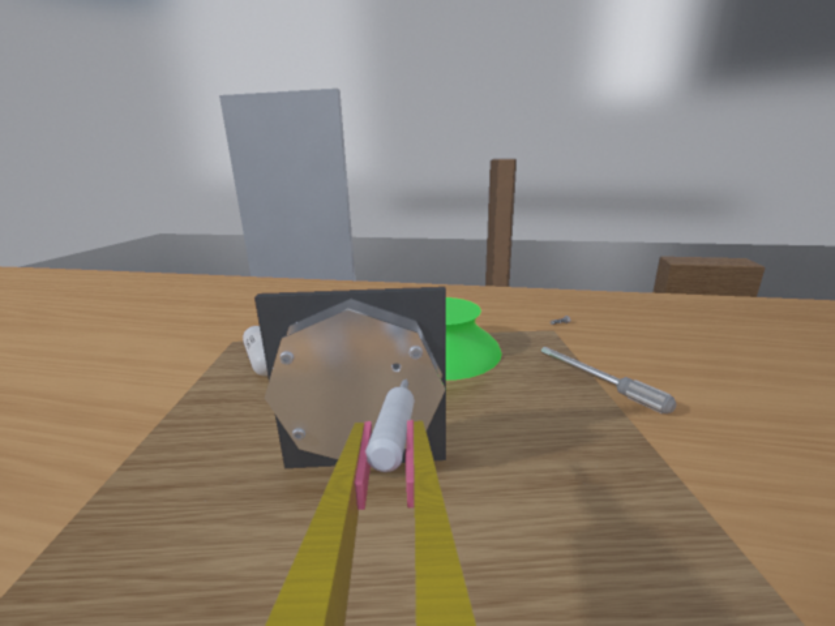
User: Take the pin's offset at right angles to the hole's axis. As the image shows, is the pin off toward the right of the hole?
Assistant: Yes
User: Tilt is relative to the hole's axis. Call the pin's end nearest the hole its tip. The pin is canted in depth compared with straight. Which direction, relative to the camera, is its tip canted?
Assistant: Away from the camera
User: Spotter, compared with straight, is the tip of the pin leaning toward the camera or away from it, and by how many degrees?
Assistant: Away from the camera, 9°
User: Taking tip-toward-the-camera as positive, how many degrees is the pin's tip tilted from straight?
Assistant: -9 degrees
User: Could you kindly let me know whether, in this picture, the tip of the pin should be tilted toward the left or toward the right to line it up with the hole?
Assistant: The tip should be tilted toward the left.
